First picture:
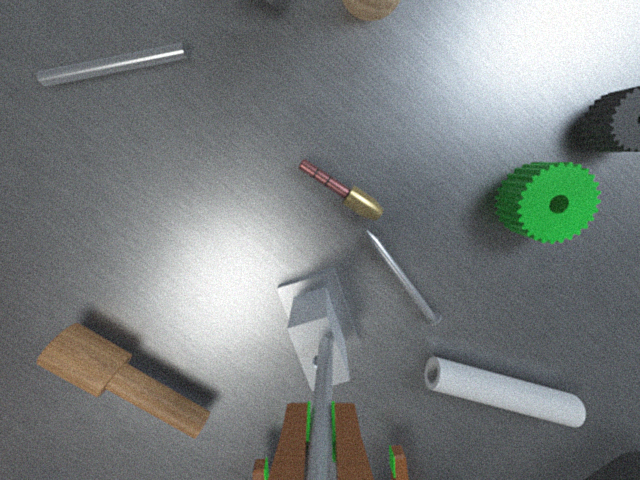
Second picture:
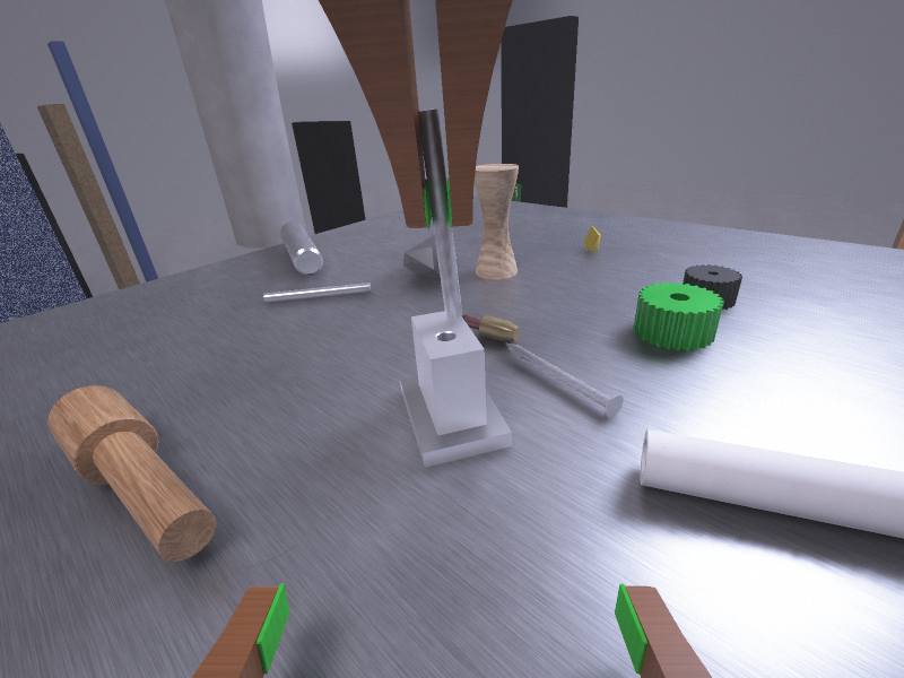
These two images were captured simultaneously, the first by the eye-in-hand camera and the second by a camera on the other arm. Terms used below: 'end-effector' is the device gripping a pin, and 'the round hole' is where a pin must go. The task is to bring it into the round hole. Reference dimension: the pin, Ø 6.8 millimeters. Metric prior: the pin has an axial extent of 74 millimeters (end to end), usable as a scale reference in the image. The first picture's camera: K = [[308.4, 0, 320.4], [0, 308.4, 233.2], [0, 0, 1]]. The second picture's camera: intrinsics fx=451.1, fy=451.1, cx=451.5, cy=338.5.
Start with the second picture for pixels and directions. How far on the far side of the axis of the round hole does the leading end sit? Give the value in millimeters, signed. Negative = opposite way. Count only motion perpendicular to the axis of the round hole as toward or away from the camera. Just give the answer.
11.6
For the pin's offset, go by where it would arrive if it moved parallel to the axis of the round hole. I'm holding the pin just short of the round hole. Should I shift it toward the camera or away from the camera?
I should shift it toward the camera.
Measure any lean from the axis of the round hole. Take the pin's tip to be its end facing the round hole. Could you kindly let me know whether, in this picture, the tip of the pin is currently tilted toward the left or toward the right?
The tip is tilted toward the right.
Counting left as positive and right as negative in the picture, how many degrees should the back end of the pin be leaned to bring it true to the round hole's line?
-3°
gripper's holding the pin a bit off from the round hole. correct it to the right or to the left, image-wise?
to the left
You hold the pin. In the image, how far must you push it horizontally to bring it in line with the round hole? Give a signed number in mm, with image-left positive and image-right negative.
+3.6 mm
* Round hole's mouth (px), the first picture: (320, 361)
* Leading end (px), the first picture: (326, 343)
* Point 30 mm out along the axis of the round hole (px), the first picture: (320, 411)
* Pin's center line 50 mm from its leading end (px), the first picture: (319, 438)
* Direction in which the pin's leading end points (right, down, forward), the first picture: [0.06, -0.24, 0.97]
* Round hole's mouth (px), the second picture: (446, 336)
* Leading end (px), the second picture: (454, 314)
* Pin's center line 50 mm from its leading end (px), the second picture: (437, 185)
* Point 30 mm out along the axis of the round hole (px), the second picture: (440, 260)
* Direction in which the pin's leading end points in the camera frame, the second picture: [0.12, 0.87, 0.48]
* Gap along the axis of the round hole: 3.1 mm
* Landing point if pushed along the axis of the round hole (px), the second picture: (454, 321)
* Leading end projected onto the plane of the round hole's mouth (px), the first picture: (326, 339)
